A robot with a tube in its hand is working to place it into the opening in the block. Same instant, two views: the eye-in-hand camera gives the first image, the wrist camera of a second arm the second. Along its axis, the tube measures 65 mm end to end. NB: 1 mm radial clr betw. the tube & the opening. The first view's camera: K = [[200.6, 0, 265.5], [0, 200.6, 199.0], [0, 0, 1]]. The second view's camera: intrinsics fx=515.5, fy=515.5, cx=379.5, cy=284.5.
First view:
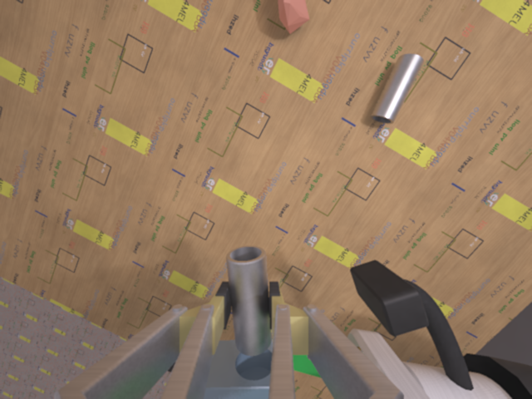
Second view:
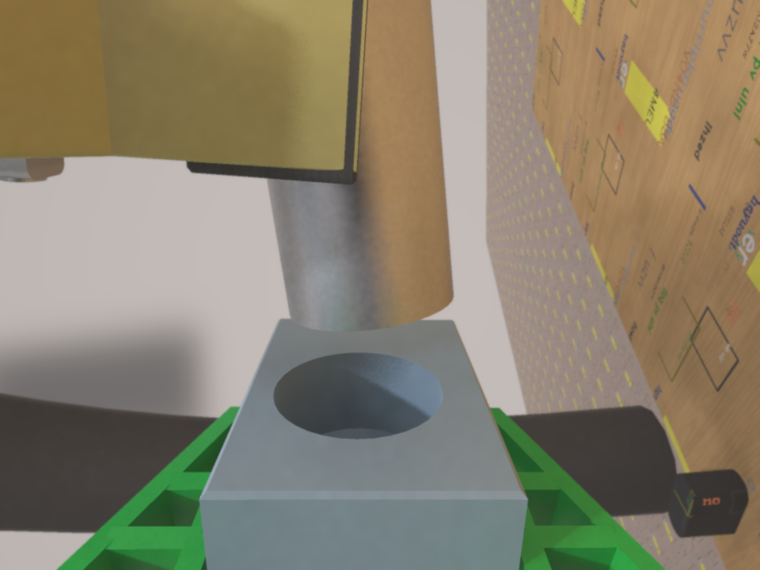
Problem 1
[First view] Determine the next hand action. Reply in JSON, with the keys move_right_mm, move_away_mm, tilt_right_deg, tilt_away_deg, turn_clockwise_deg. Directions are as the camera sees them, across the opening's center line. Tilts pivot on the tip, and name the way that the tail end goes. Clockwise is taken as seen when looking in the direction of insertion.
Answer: {"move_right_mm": 0.6, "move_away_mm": -2.0, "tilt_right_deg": 3, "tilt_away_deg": 7, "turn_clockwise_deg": 0}
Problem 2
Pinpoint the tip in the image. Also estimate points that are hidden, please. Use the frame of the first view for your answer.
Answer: (253, 338)
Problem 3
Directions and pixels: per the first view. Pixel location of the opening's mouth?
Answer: (255, 361)
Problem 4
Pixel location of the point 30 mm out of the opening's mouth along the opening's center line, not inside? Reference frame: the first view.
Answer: (254, 320)
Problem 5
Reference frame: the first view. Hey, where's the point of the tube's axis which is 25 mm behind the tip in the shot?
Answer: (250, 307)
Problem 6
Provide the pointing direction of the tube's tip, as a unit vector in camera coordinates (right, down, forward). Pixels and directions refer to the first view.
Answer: [0.07, 0.98, 0.19]
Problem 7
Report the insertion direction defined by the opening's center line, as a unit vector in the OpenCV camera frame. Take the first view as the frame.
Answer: [0.02, 1.00, 0.06]
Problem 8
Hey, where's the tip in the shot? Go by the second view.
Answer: (371, 301)
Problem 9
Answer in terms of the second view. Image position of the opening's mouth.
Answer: (358, 389)
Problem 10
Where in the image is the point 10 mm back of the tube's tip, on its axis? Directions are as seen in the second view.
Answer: (363, 239)
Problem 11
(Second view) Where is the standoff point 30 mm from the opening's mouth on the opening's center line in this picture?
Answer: (359, 211)
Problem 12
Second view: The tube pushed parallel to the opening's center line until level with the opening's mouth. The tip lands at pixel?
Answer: (370, 387)
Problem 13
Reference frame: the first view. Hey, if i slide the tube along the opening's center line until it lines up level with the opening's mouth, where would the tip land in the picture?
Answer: (254, 359)
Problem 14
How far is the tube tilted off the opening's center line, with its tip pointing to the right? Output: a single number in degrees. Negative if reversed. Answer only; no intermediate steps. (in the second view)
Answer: 7
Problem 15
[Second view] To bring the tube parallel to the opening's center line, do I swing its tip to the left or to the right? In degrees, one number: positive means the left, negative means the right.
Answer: 7
